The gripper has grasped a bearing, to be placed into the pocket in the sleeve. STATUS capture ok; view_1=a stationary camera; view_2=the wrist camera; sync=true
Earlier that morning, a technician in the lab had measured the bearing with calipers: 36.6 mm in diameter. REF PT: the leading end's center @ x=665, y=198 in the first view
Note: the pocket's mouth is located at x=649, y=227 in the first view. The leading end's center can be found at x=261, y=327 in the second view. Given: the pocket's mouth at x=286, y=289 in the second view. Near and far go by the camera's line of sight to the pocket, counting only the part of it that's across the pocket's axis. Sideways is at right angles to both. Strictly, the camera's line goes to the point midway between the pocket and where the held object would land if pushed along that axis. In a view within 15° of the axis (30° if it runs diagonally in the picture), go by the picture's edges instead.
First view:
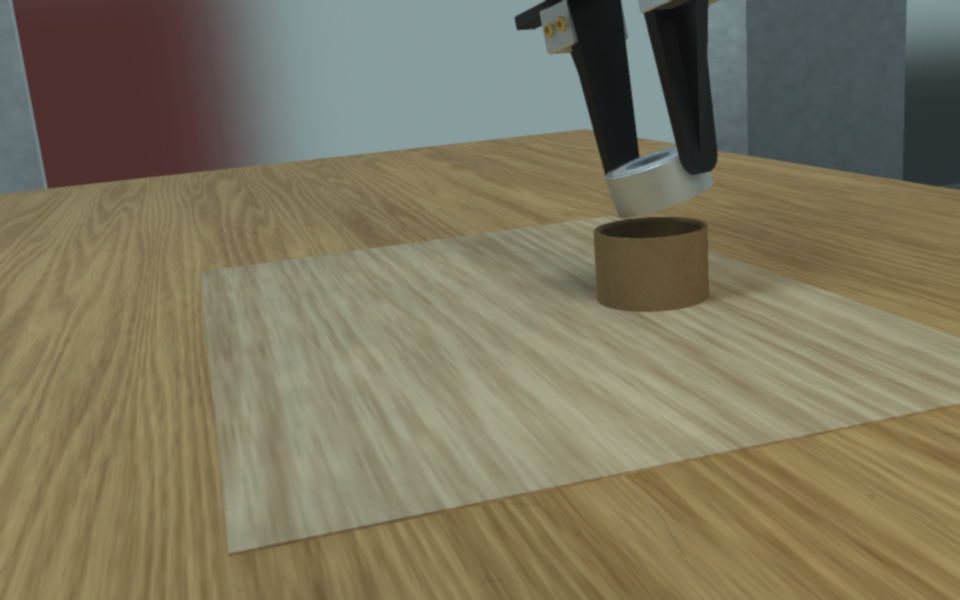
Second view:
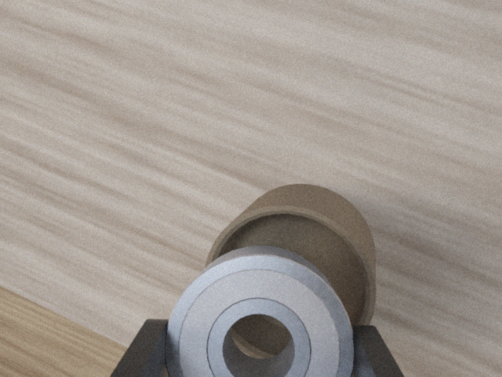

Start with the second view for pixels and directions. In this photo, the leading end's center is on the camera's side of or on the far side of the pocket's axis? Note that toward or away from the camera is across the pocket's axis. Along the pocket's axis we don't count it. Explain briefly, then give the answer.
The second view: leading end at x=261, y=327, pocket at x=286, y=289
The first view: leading end at x=665, y=198, pocket at x=649, y=227
Let g be the gap along the axis, d the offset away from the second view's camera, and s the offset to the right in the second view
s ≈ -1.5 mm
In the second view it looks 9.8 mm out along the axis: 0.44 g + 0.9 d + 0.01 s = 9.8
In the first view it looks 10.3 mm out along the axis: 0.98 g + 0.07 d + 0.18 s = 10.3
Solving: g = 10.4 mm, d = 5.8 mm
Answer: Far side
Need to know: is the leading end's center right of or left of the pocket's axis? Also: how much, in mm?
Left, 1.5 mm
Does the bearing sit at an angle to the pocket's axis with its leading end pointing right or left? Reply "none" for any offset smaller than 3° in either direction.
Left
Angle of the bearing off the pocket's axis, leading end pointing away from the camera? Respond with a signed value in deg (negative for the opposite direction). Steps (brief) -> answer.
Leading end at x=261, y=327
10 mm back along its center line: x=259, y=341
If it were straight, that would be at x=250, y=350
The difference has a component of 11.8 px towards the camera
At about 4.31 px/mm, that's 11.8 / 4.31 = 2.7 mm
Its rear end leans asin(2.7 / 10) = 16° that way, so its leading end points away from the camera
Answer: 16
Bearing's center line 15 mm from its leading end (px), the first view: x=651, y=160
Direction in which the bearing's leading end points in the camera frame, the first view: [0.36, 0.91, 0.21]
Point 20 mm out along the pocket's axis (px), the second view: x=268, y=330
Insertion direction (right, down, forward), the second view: [0.25, -0.20, 0.95]
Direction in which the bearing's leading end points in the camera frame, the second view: [0.06, 0.02, 1.00]
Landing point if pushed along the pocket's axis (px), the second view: x=271, y=307
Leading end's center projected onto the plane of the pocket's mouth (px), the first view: x=666, y=226
